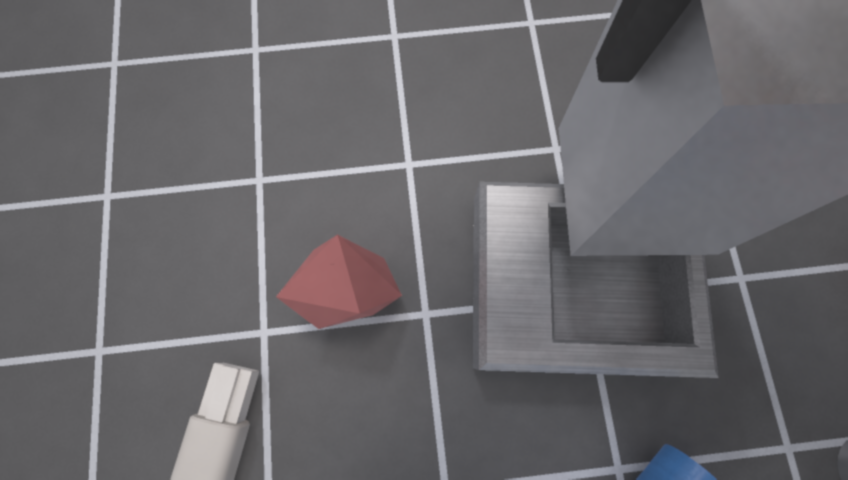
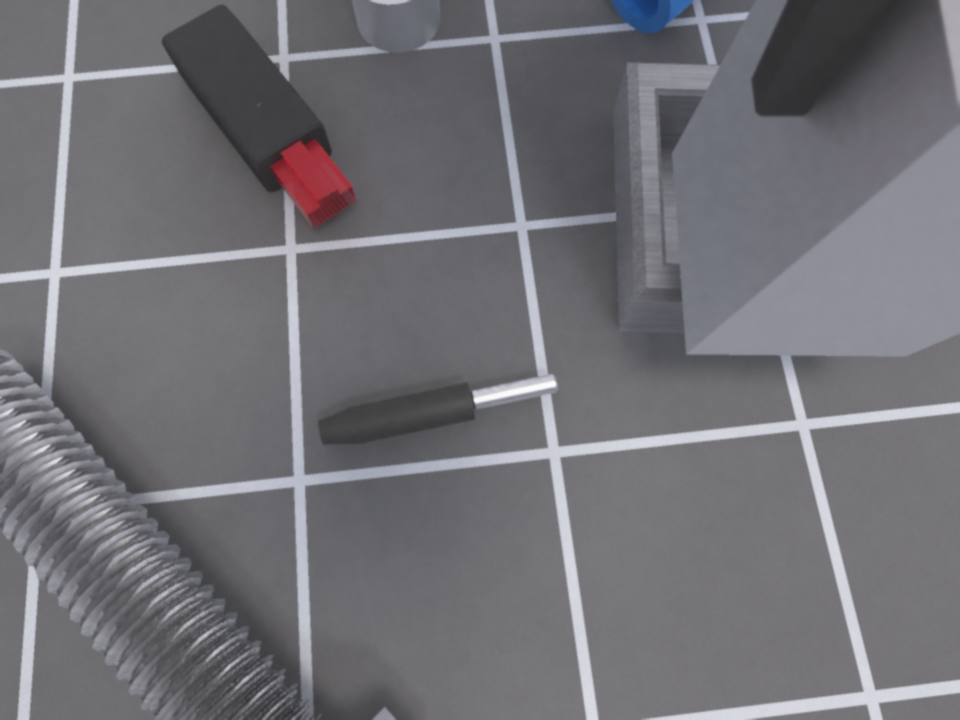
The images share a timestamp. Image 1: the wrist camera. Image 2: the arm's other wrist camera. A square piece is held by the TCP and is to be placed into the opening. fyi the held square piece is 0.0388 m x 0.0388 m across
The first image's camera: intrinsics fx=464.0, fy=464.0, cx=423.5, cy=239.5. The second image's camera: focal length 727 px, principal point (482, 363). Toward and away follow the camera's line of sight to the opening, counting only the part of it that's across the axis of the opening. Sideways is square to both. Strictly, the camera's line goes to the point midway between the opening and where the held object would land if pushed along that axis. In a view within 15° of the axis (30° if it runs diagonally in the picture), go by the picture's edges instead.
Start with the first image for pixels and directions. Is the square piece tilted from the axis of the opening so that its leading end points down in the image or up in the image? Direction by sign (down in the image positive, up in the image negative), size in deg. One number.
4

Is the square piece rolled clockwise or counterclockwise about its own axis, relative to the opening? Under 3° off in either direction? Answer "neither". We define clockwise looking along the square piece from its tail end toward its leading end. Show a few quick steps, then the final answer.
Across its leading end, its midline runs from (625, 127) to (643, 255)
Matched to the opening, that would run from (627, 127) to (641, 255)
So it's rolled about 2° counterclockwise
Answer: neither

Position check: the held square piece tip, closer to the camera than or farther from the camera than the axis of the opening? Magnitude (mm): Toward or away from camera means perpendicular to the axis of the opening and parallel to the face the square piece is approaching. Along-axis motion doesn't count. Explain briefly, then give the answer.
The first image: leading end at (634, 188), opening at (621, 272)
The second image: leading end at (785, 251), opening at (760, 175)
Let g be the gap along the axis, d the offset away from the first image's camera, and s the offset downward in the first image
s ≈ -18.1 mm
In the first image it looks 13.2 mm out along the axis: 0.42 g + 0.9 d + 0.13 s = 13.2
In the second image it looks -9.0 mm out along the axis: 0.61 g - 0.72 d + 0.33 s = -9.0
Solving: g = 10.0 mm, d = 12.6 mm
Answer: 12.6 mm farther

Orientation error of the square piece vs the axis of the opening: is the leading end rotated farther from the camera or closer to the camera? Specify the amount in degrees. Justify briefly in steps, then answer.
Leading end at (634, 188)
50 mm back along its center line: (746, 75)
If it were straight, that would be at (759, 89)
The difference has a component of 0.2 px closer to the camera
At about 5.1 px/mm, that's 0.2 / 5.1 = 0.0 mm
Its tail end leans asin(0.0 / 50) = 0° that way
Answer: 0°

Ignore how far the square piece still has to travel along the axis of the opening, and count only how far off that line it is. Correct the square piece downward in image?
Yes

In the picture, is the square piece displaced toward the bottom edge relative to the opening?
No
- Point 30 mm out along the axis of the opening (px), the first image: (675, 249)
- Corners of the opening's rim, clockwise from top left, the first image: (551, 205), (682, 209), (696, 343), (555, 339)
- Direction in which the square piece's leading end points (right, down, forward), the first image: [0.04, 0.29, 0.96]
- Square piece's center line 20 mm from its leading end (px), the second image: (841, 200)
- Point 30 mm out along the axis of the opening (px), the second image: (826, 75)
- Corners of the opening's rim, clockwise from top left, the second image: (659, 92), (845, 97), (869, 266), (667, 260)
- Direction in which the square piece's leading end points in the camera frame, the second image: [-0.04, 0.25, 0.97]
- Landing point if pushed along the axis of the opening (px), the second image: (764, 275)
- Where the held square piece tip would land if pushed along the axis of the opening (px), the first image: (619, 200)

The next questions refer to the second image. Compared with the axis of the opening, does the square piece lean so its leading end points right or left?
Left

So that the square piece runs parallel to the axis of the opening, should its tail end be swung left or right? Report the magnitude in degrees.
4° left
